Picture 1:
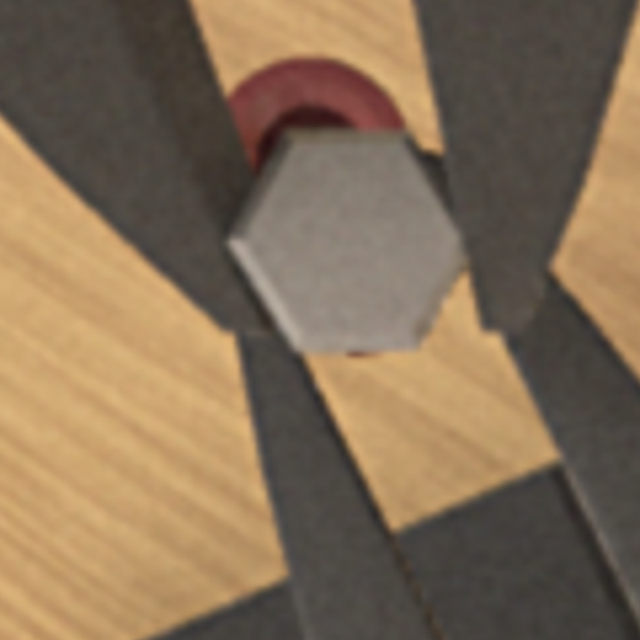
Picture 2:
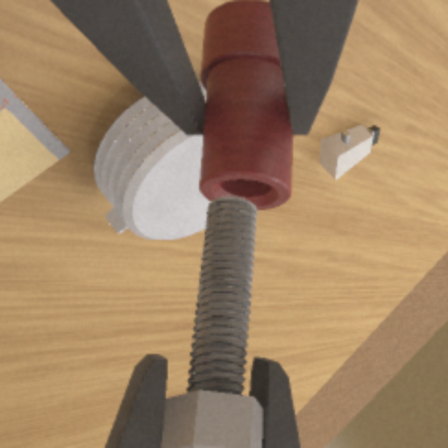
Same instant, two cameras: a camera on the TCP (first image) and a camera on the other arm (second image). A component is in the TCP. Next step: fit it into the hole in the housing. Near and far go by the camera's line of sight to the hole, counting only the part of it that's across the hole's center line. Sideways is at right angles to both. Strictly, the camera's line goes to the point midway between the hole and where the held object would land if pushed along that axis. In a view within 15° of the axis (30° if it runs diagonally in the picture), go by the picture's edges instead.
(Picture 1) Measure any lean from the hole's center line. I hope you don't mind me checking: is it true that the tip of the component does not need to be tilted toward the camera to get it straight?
No
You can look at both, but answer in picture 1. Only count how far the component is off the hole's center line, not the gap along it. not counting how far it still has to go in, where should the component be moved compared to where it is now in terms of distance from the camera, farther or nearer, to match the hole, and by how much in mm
farther, 14.3 mm
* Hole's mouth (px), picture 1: [309, 154]
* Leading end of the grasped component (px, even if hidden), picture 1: [371, 288]
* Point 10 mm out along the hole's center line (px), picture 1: [293, 116]
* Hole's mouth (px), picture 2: [245, 193]
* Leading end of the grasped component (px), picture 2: [232, 208]
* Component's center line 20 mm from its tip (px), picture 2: [221, 326]
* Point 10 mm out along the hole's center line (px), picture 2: [242, 245]
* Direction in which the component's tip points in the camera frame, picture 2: [0.00, -0.88, 0.48]
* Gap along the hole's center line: 9.0 mm
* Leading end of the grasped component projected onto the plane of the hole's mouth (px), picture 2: [236, 157]
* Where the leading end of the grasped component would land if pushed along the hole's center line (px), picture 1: [382, 313]
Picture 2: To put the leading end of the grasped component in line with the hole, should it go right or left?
Right
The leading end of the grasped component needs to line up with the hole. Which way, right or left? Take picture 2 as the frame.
Right
